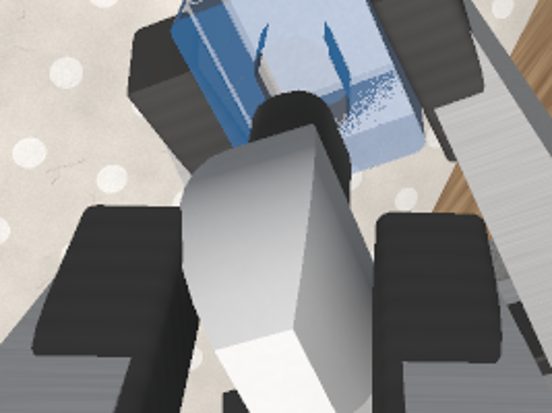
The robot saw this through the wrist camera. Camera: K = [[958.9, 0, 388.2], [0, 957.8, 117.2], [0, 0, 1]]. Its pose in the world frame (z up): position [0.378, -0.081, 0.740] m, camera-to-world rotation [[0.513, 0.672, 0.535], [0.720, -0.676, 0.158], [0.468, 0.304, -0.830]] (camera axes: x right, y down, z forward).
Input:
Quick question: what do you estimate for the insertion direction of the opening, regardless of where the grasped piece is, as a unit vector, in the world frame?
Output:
[0.12, 0.45, -0.88]
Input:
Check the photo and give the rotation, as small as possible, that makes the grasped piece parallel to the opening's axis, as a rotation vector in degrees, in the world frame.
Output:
[0, 0, 0]
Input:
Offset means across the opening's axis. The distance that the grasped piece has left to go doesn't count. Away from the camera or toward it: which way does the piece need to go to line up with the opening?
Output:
toward
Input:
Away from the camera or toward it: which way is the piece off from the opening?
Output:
away
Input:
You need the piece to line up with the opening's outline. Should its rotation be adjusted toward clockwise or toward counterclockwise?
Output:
It should be adjusted toward counterclockwise.
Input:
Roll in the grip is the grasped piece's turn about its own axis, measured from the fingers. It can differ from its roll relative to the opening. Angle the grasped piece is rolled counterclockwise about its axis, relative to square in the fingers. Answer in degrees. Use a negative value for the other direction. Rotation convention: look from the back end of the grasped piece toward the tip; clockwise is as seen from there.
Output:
21
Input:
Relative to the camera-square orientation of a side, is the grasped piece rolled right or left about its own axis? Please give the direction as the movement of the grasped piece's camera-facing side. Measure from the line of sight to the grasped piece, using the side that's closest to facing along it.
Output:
Left
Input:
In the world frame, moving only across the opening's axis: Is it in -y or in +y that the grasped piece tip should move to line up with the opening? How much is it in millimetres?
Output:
1 mm +y
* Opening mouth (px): x=302, y=89
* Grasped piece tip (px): x=302, y=140
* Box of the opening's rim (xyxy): [253, 36, 349, 138]
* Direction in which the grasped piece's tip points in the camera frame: [-0.03, -0.50, 0.87]
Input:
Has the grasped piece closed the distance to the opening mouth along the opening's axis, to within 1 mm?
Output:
No
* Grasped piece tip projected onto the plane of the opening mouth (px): x=306, y=102
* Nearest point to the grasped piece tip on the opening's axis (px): x=298, y=126
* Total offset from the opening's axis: 2 mm
